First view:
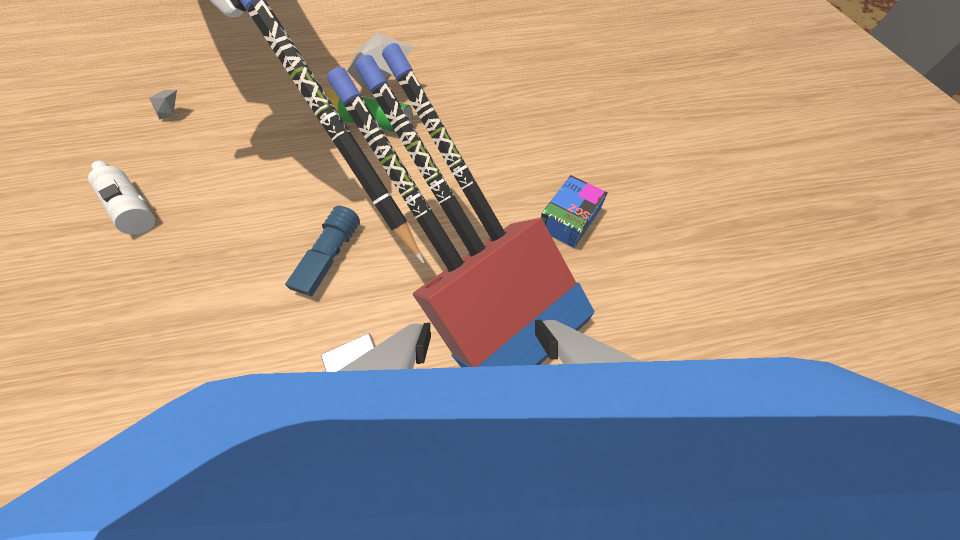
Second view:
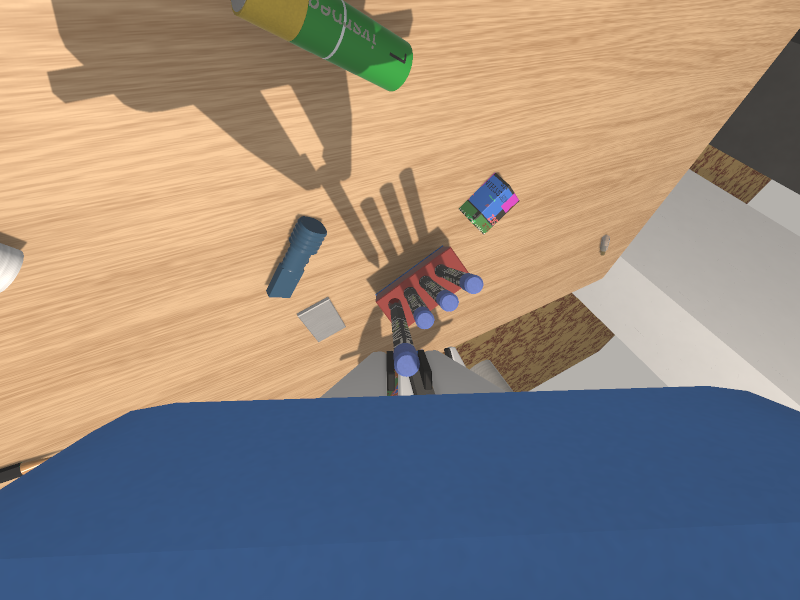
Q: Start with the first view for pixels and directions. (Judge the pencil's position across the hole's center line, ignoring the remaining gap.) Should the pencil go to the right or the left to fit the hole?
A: It should go to the left.
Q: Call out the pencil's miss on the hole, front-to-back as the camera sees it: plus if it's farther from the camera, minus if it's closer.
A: +2 mm
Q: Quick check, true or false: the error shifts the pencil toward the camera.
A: False
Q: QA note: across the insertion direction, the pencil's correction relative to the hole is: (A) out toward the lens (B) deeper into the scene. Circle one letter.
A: A
